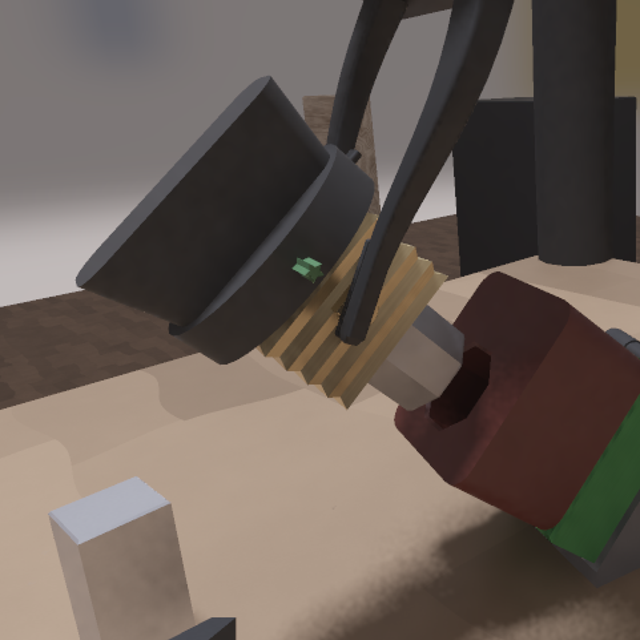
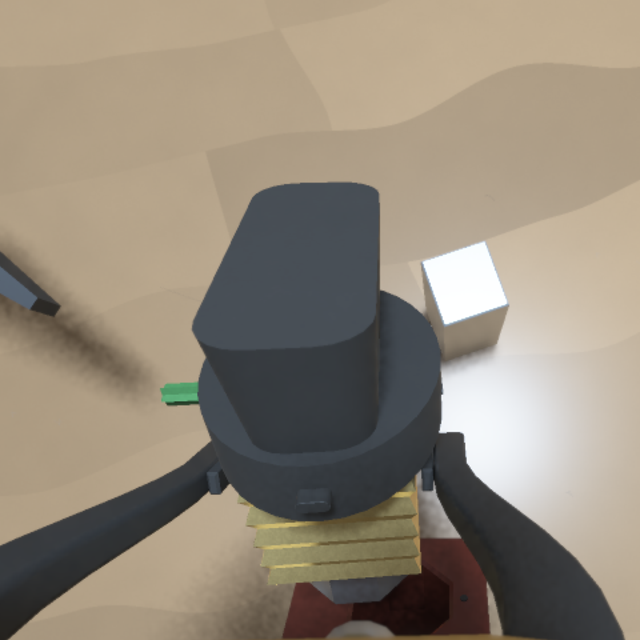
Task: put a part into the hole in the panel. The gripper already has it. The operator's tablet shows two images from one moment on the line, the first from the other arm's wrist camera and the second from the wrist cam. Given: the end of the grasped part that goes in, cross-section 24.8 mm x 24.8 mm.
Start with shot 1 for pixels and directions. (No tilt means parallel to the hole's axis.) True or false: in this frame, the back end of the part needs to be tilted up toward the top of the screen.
False
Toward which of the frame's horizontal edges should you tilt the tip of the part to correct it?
Toward the top edge
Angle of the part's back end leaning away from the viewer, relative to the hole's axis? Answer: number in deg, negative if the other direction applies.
-1
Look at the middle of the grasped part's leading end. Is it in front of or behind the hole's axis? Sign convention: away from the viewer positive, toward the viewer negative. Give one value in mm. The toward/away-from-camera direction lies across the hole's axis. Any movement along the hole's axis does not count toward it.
-9.1
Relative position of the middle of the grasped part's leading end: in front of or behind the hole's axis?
in front
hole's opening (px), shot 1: (457, 385)
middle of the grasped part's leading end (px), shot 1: (430, 369)
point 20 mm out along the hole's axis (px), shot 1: (405, 354)
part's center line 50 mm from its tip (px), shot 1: (284, 258)
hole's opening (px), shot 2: (401, 599)
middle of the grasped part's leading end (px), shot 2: (360, 560)
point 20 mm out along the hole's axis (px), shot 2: (396, 546)
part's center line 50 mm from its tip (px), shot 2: (330, 397)
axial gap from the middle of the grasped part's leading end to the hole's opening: 15.8 mm
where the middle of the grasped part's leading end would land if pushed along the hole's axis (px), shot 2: (366, 602)
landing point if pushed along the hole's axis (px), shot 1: (472, 394)
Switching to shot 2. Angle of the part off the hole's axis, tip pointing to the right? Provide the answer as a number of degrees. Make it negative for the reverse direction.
1
